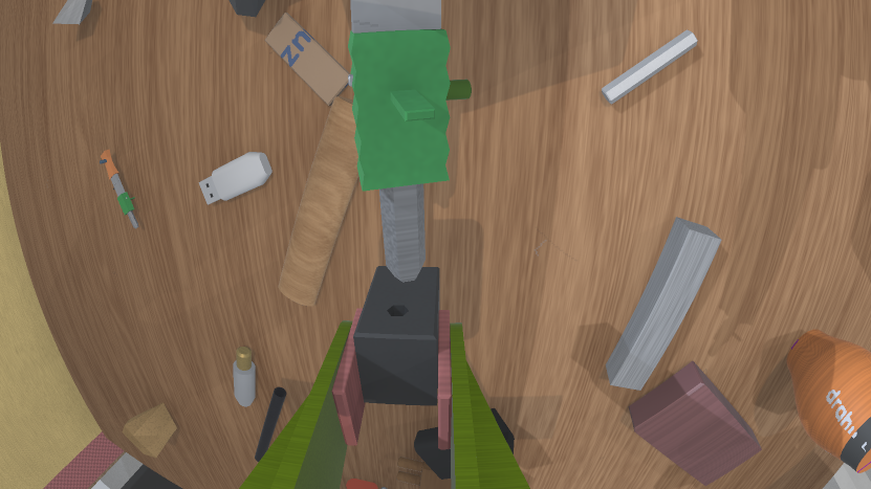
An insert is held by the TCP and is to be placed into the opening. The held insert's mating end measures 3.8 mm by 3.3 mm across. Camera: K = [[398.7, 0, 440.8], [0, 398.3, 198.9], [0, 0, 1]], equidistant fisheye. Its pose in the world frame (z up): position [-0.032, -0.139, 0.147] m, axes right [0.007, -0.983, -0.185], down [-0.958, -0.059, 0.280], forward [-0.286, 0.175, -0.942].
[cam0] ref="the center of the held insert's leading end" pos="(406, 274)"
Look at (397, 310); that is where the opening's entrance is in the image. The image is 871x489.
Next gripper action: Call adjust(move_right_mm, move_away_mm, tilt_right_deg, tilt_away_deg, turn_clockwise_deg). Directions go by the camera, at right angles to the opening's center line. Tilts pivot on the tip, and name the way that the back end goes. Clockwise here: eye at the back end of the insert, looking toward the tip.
adjust(-1.4, 31.2, 1, 10, 17)

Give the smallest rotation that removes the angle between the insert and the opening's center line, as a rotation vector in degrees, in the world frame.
[0, 9, 2]

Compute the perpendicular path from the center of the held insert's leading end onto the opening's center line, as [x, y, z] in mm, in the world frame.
[1.0, 10.7, -29.4]

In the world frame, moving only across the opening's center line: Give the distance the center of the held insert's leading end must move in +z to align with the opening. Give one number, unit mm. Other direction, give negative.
-29.4

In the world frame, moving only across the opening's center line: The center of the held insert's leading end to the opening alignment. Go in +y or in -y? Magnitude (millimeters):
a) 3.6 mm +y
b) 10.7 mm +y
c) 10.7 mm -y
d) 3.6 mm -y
b

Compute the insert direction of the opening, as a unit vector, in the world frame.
[-1.00, 0.00, -0.03]
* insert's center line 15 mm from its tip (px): (398, 121)
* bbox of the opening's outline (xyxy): [387, 305, 408, 316]
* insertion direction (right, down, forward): [0.00, 0.95, 0.32]
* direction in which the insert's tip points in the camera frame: [0.00, 0.88, 0.47]
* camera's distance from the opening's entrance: 7.8 cm
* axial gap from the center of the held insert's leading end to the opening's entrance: 25.5 mm
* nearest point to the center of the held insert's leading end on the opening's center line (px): (391, 183)
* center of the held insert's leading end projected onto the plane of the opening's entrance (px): (416, 439)
